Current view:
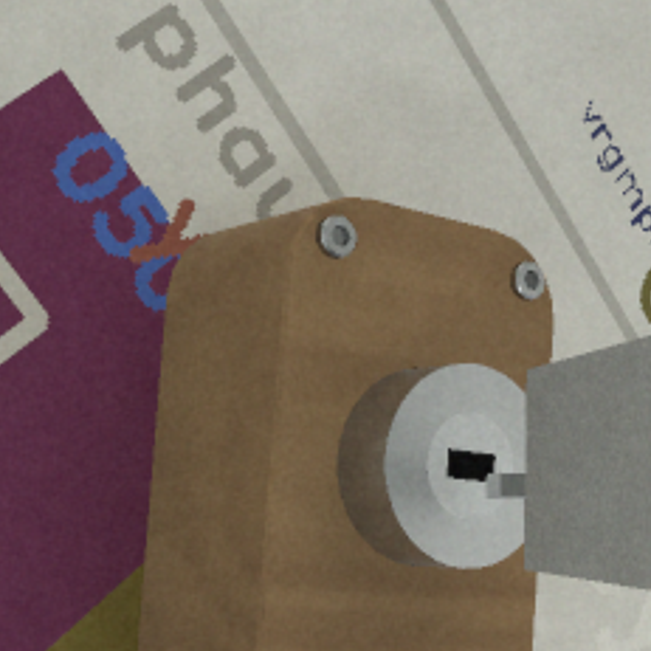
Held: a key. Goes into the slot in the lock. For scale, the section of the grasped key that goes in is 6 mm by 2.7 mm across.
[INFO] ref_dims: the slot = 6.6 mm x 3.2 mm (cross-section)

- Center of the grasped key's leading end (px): (493, 486)
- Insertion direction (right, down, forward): [-0.67, 0.01, 0.74]
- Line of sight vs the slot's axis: 37 deg
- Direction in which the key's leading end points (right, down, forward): [-0.62, 0.01, 0.78]
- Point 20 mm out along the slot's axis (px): (588, 462)
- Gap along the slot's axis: 4 mm
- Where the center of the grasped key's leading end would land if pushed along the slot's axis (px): (469, 486)
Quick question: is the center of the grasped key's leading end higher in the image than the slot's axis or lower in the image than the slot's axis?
Lower
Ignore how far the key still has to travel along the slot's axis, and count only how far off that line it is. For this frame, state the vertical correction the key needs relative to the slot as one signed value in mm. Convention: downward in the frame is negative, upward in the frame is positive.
+2 mm
